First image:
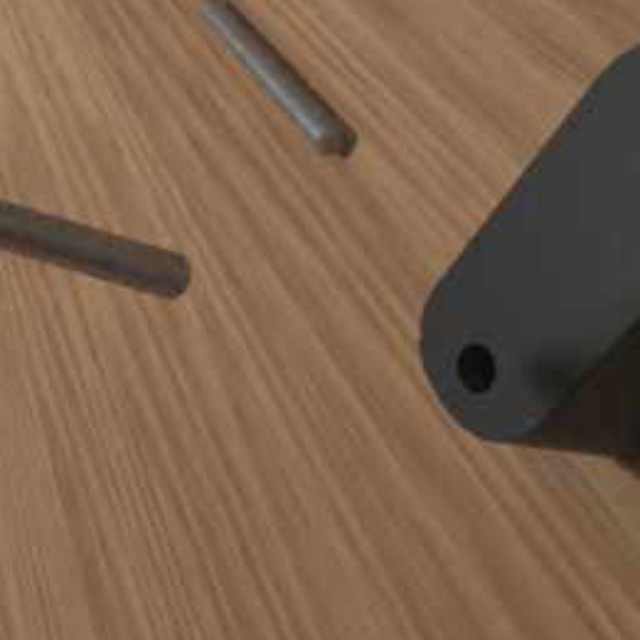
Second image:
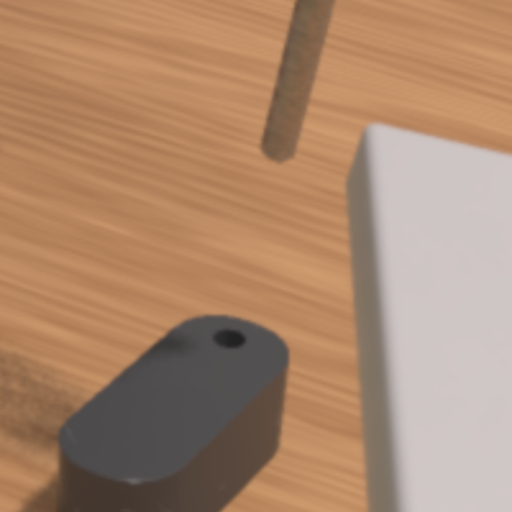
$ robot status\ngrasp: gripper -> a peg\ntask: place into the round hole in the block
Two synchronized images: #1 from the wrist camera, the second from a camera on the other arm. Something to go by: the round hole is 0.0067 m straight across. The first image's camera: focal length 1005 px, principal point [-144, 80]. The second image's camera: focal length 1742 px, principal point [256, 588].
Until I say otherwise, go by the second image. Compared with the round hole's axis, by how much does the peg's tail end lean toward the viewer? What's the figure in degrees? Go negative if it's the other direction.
6
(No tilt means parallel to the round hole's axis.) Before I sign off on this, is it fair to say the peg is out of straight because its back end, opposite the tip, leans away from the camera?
No
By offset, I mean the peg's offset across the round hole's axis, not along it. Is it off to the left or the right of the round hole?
right
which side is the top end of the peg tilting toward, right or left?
right
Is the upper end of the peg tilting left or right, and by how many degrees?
Right, 7 degrees
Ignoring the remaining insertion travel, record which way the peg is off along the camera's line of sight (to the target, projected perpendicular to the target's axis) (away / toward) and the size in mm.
Toward, 4.6 mm
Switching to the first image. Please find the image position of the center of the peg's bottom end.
[183, 279]
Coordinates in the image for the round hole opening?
[476, 368]
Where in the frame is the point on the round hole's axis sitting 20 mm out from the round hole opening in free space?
[347, 349]
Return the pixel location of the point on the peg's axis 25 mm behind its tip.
[7, 226]
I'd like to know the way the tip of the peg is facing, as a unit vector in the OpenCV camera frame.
[0.95, 0.29, 0.06]
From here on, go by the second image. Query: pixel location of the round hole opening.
[229, 338]
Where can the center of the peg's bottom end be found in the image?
[276, 154]
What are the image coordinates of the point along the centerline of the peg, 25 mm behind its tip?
[308, 29]
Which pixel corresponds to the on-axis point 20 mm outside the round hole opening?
[237, 249]
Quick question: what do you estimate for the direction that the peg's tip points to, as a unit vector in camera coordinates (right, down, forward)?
[-0.21, 0.66, 0.72]
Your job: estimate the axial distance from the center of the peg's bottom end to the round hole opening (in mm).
42.6 mm
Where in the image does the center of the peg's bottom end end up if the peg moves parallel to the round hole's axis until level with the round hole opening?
[256, 354]
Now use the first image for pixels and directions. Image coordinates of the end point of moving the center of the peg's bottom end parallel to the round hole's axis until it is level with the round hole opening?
[455, 321]
